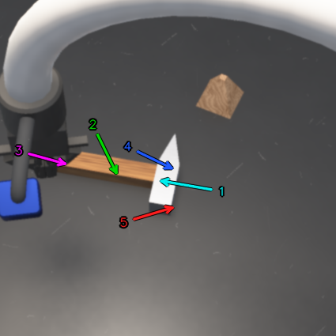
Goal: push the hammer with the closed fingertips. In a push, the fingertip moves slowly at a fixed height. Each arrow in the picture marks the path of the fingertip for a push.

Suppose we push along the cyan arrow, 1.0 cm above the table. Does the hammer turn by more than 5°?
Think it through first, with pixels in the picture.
The push goes from (211, 189) to (161, 181).
In the picture, it goes mostly left.
The center of mass is at (160, 178).
The push's line passes through the center of mass.
Pushing left, through the center of mass, slides it with almost no turn.
Answer: No.
